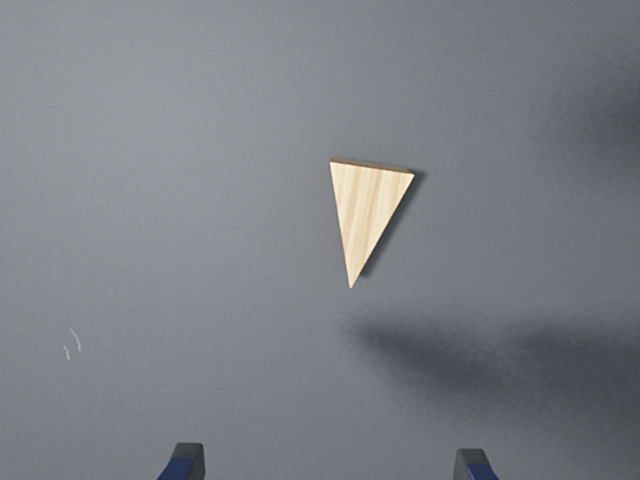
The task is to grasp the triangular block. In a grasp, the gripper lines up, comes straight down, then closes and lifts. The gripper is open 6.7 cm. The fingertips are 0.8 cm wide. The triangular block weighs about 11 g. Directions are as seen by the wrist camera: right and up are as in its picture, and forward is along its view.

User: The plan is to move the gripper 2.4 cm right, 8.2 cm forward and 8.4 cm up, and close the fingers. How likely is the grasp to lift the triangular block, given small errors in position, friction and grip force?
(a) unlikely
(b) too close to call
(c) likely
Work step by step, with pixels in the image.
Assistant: Open fingertips: [305, 185] and [451, 187]
Their height above the table: 0.2 cm
Way in: clear.
The fingers overlap it by 1.7 cm from their tips.
Width at the pads: 3.3 cm
Once gripped, the pads press on it about 5° from head-on.
Weight: about 11 g
Center of mass: [362, 206], 0.8 cm horizontally from the middle of where it's gripped
The pads can hold that.
Answer: c
